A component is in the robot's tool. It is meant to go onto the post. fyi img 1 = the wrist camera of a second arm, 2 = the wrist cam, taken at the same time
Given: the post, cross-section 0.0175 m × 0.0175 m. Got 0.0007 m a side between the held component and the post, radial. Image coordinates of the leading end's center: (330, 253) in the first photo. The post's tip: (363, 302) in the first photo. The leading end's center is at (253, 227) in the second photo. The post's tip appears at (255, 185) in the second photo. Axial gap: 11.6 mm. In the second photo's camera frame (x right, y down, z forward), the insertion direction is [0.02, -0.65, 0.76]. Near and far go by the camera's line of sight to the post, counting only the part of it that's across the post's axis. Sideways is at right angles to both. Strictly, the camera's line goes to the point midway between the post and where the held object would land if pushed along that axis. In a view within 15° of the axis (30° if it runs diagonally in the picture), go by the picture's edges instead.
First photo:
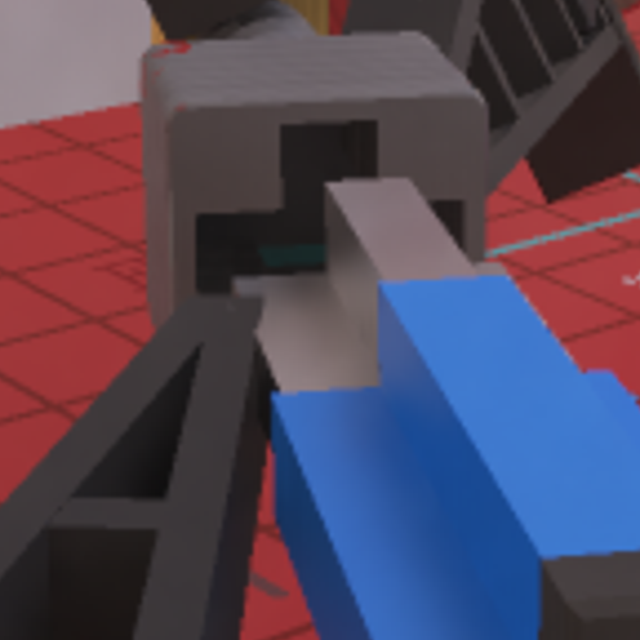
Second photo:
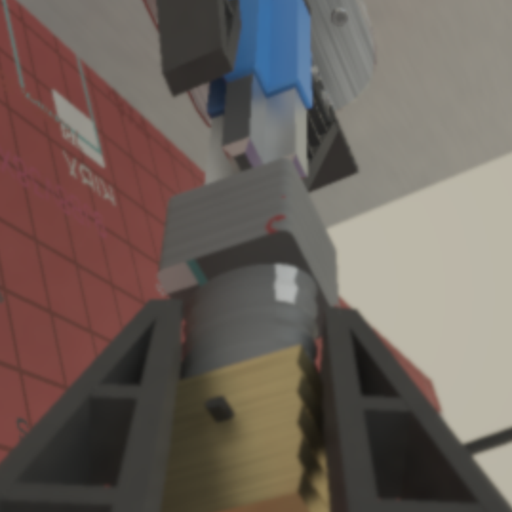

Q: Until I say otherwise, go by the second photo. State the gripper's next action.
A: It's lined up and straight, so push it straight on.
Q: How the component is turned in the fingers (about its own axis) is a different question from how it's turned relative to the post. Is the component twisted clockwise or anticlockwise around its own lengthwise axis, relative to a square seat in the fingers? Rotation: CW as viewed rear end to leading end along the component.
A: anticlockwise
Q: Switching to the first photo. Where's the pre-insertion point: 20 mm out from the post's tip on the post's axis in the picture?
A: (316, 218)
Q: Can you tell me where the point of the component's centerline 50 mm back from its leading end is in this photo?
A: (238, 89)
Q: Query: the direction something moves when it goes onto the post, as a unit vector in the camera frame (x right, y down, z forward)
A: [0.18, 0.30, -0.94]
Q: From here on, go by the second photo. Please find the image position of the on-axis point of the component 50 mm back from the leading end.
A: (243, 451)
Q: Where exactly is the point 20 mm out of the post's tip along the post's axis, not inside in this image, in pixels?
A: (252, 256)
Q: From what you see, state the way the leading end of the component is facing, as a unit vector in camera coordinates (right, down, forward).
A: [0.02, -0.65, 0.76]
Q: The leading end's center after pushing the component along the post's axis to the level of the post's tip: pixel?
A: (255, 187)
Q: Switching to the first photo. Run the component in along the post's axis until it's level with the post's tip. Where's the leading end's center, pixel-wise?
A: (359, 305)
